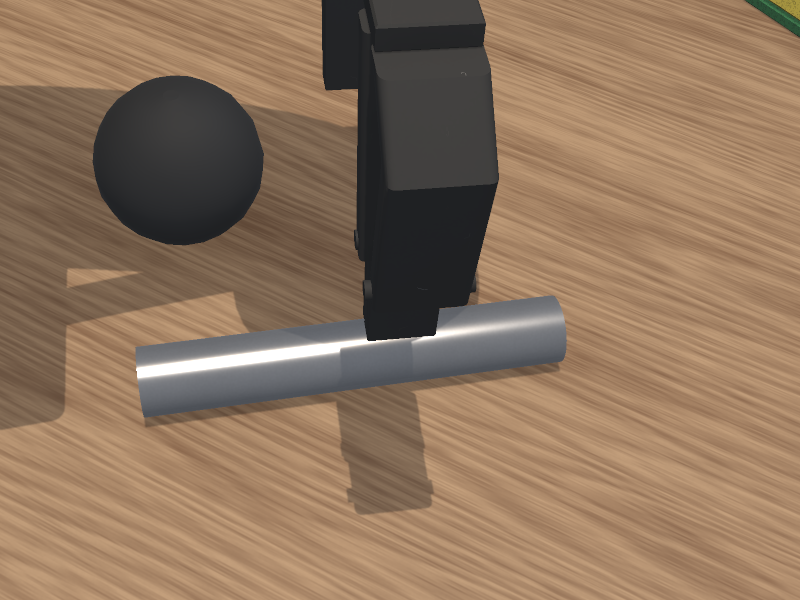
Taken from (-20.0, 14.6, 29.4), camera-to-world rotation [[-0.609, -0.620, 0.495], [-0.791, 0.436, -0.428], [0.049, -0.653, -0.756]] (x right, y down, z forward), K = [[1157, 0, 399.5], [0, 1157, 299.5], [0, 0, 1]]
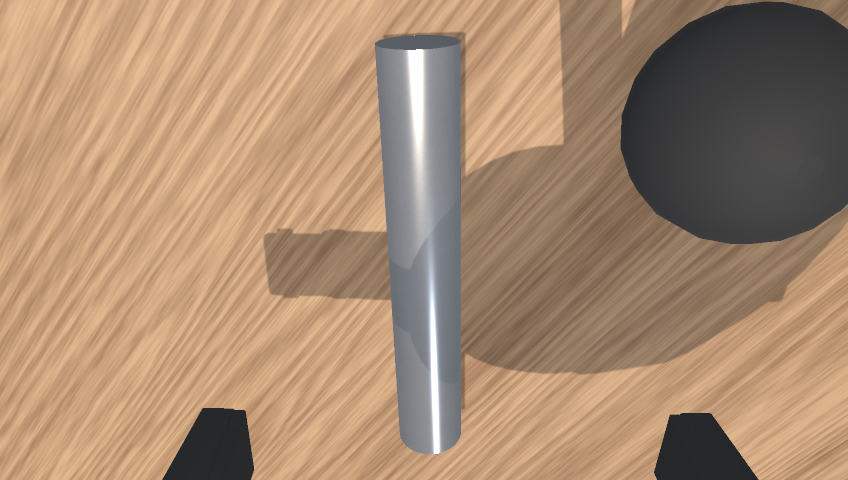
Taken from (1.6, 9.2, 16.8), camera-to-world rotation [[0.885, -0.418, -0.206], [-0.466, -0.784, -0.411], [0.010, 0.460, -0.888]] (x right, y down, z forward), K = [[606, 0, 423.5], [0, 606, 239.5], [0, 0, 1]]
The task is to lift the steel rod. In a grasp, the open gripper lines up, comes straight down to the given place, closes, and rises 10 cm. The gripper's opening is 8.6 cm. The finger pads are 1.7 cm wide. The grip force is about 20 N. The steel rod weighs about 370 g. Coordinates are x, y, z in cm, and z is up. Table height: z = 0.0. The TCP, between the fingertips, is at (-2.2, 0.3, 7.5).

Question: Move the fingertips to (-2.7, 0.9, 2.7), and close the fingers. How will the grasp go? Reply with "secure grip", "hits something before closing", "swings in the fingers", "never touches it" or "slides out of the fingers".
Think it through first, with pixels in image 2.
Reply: Open fingertips: (265, 303) and (574, 307)
Their height above the table: 2.7 cm
Way in: clear.
Between the pads: nothing. They close 0.5 cm short of it.
Answer: never touches it
